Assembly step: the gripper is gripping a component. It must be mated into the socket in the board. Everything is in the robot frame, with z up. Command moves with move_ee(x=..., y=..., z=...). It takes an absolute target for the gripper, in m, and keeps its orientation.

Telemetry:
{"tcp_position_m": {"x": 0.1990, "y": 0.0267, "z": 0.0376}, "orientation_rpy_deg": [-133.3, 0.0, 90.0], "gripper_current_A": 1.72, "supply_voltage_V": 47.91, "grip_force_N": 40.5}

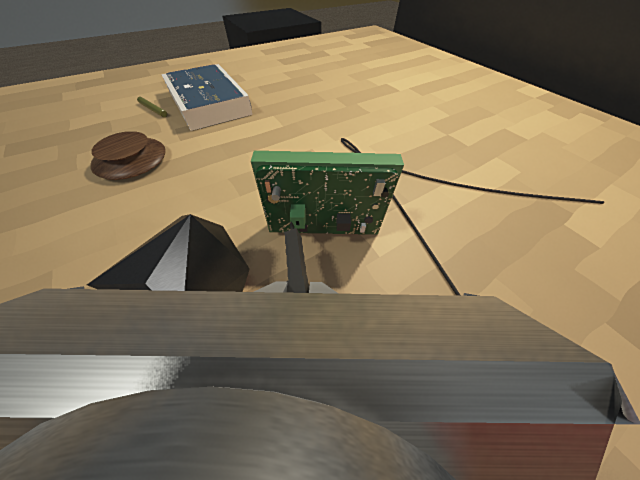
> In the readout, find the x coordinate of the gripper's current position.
0.1990
